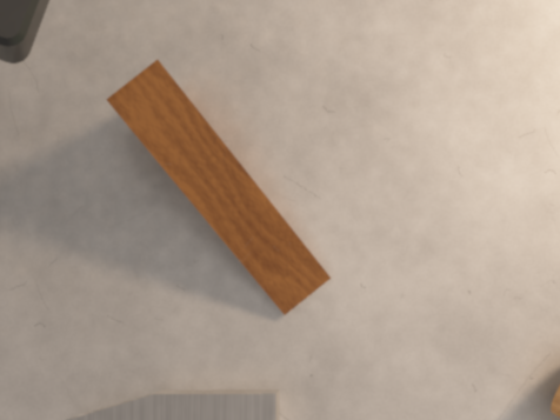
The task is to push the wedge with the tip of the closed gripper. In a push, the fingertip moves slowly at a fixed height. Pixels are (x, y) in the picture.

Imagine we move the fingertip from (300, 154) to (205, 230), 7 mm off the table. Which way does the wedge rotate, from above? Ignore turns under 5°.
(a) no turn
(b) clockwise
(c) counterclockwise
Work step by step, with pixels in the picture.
In the picture, it goes mostly left.
The center of mass is at (202, 166). Projected to the push's height, it's at (205, 169).
The push's line passes below the center of mass.
Pushing left, below the center of mass, turns it clockwise.
Answer: b
